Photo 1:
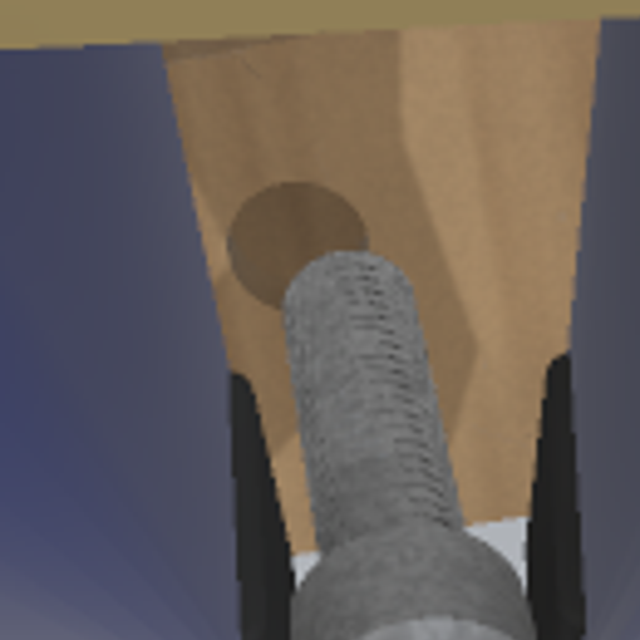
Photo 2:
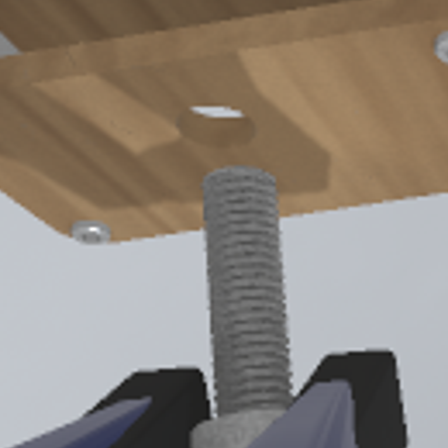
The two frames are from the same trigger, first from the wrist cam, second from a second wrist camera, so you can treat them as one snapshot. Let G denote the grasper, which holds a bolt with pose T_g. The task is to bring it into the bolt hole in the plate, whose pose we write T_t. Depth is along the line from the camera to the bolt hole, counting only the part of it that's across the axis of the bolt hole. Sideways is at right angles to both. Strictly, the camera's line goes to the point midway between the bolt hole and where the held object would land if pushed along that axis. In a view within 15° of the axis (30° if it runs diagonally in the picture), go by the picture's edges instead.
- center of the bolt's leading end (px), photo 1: (347, 306)
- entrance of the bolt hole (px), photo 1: (298, 248)
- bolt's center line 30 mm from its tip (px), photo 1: (395, 563)
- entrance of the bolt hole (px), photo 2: (216, 127)
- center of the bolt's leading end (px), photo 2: (239, 181)
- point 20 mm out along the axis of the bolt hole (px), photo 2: (208, 252)
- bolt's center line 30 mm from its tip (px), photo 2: (253, 384)
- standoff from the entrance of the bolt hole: 9.3 mm
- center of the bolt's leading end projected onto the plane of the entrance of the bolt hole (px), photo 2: (242, 125)
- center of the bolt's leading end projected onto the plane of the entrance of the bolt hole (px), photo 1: (346, 244)
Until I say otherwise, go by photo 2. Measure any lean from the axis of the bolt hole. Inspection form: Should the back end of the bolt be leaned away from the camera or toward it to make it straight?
The back end should be leaned 2° toward the camera.
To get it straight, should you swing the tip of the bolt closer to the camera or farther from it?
farther
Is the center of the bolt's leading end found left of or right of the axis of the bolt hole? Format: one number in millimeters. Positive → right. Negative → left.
3.4
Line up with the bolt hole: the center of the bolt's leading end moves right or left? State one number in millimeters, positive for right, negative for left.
-3.4
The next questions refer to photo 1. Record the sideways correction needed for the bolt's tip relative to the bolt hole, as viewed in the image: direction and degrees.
Right, 5°
